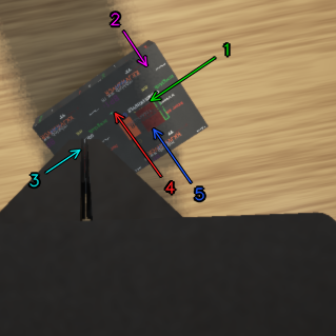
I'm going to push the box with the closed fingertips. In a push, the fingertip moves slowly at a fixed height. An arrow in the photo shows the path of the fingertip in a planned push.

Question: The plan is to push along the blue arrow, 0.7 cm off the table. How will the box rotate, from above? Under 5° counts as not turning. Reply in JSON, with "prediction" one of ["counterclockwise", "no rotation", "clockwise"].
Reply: {"prediction": "counterclockwise"}
